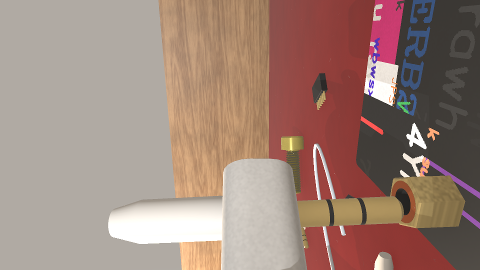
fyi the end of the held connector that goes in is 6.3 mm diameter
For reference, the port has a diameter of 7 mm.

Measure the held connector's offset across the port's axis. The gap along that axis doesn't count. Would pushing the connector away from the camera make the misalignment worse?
No

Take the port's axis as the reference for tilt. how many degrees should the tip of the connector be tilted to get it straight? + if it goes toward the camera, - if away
-4°

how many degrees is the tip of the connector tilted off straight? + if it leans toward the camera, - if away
+4°

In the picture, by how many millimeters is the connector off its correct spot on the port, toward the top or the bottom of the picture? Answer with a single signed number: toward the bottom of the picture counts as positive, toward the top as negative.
+2 mm

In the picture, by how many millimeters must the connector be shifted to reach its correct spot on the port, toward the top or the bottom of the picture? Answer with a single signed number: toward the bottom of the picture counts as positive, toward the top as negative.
-2 mm
